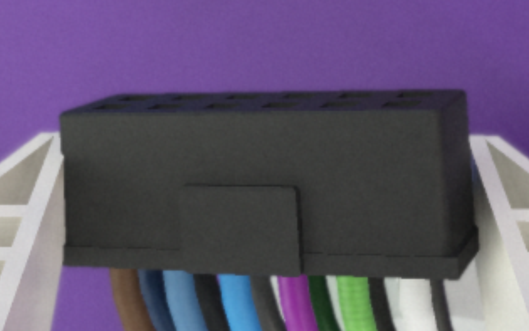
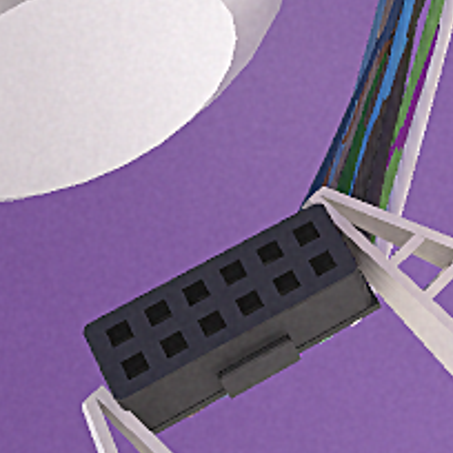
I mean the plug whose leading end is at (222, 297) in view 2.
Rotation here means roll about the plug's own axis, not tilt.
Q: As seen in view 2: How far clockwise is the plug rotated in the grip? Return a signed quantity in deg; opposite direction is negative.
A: +19
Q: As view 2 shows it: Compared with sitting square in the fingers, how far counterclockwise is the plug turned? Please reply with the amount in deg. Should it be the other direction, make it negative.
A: -19
